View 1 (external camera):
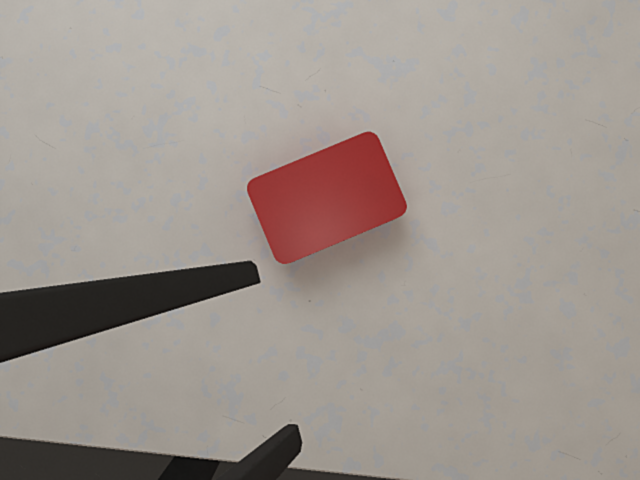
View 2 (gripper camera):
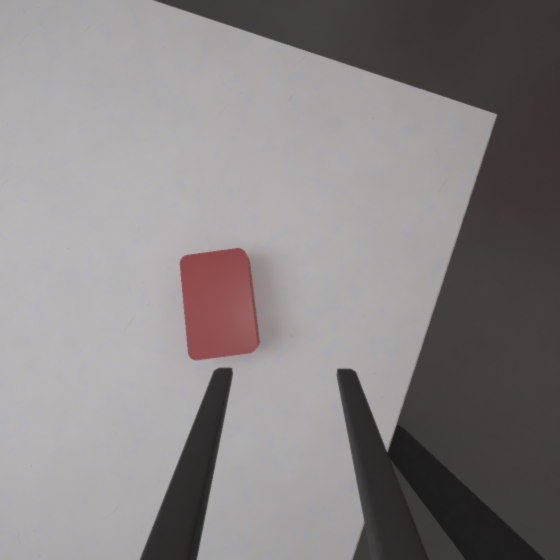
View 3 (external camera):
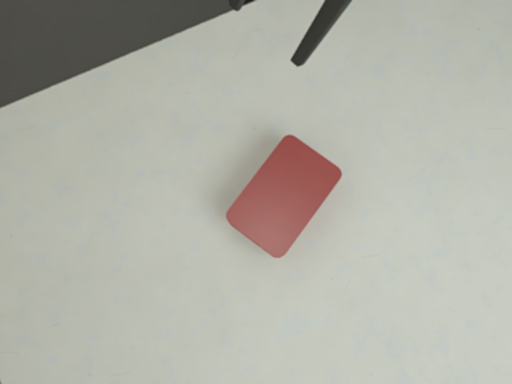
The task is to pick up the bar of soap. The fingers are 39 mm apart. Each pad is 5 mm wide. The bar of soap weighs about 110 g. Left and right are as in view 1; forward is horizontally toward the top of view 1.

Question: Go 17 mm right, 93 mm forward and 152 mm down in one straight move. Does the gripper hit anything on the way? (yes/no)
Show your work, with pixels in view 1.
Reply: Path of the gripper's tip: [274, 353] to [327, 155]
Height above the table: 162 mm to 9 mm
After 160 mm, a finger hits the bar of soap at [330, 196].
Answer: yes
